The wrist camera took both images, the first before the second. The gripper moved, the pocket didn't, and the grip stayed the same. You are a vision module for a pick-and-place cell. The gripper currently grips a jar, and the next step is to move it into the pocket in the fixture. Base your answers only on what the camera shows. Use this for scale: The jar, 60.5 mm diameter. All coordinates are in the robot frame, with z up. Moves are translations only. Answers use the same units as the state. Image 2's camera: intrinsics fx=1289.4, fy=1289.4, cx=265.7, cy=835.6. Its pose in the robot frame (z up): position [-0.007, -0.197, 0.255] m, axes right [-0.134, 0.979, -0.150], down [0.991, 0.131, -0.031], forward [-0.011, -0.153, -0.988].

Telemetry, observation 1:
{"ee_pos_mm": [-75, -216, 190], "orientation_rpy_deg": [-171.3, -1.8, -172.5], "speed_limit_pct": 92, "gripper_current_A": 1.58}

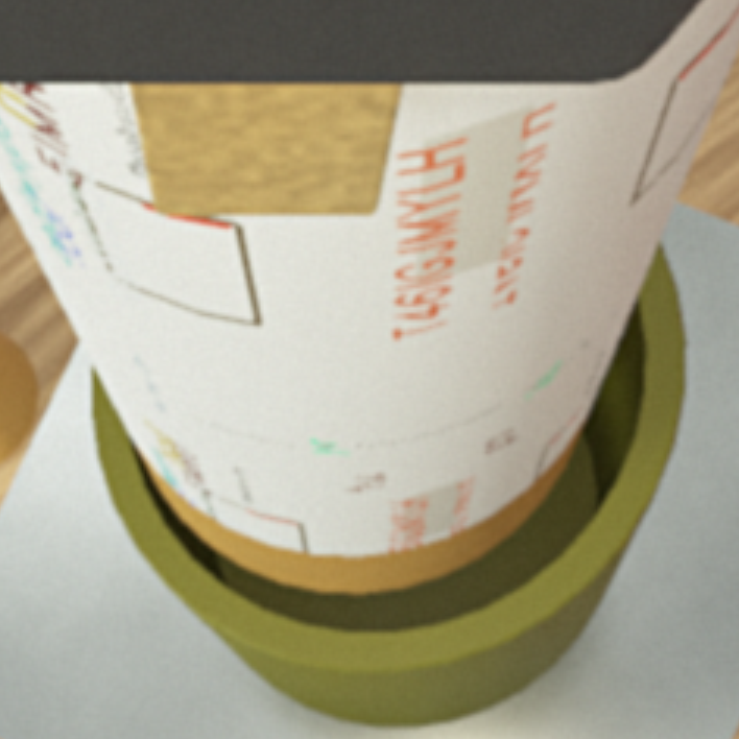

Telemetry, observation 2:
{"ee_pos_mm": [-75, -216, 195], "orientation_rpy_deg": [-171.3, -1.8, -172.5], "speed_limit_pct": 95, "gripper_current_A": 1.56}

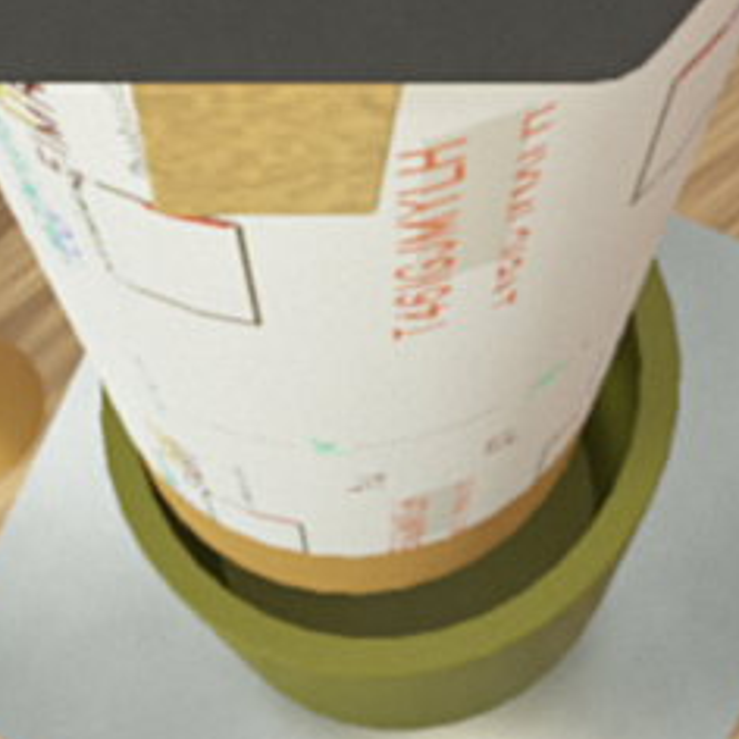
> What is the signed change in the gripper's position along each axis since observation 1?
[0, 0, 5]
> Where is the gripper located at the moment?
[-75, -216, 195]
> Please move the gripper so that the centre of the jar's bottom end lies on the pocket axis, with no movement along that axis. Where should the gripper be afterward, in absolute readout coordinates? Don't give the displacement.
[-75, -213, 195]
